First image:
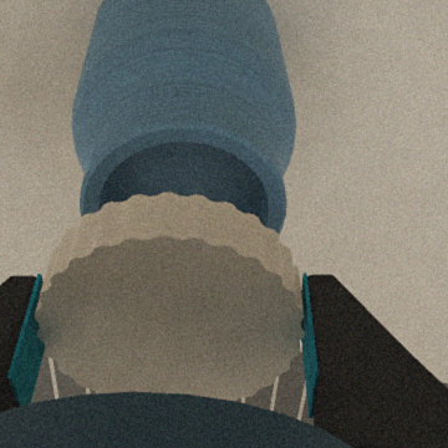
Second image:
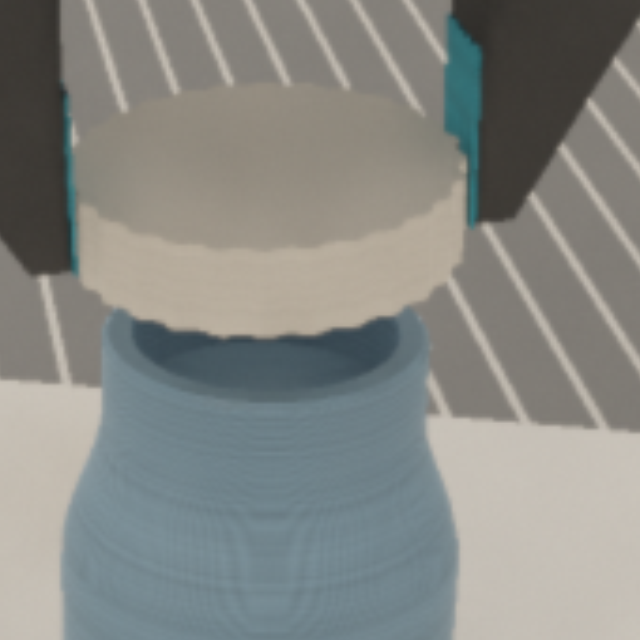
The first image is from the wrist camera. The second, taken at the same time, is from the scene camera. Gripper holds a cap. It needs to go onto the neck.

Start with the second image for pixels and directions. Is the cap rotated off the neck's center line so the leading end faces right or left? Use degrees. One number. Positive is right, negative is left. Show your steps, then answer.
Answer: Leading end at [265, 244]
10 mm back along its center line: [264, 177]
If it were straight, that would be at [267, 175]
The difference has a component of 2.6 px left
At about 7.42 px/mm, that's 2.6 / 7.42 = 0.4 mm
Its rear end leans asin(0.4 / 10) = 2° that way, so its leading end points right
Answer: 2
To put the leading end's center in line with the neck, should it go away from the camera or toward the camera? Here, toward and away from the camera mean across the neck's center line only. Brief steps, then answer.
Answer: The second image: leading end at [265, 244], neck at [265, 329]
The first image: leading end at [175, 290], neck at [184, 213]
Let g be the gap along the axis, d the offset away from the second image's camera, and s the offset to the right in the second image
s ≈ -0.3 mm
In the second image it looks 11.7 mm out along the axis: 0.9 g + 0.44 d = 11.7
In the first image it looks 16.5 mm out along the axis: 0.62 g - 0.77 d + 0.14 s = 16.5
Solving: g = 16.9 mm, d = -7.9 mm
Answer: Away
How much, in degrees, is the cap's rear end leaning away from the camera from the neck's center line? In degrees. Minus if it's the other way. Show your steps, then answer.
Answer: If it were straight, the cap would be seen about 66° from end-on
It's seen about 64° from end-on
Its rear end leans 66 - 64 = 2° toward the camera, so its leading end points away from the camera
Answer: -2
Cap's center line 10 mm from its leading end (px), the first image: [172, 325]
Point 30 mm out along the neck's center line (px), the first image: [183, 310]
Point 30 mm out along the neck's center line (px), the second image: [271, 132]
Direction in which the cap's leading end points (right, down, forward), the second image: [0.04, 0.84, 0.55]
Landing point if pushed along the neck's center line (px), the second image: [262, 354]
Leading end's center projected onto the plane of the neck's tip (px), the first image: [176, 239]
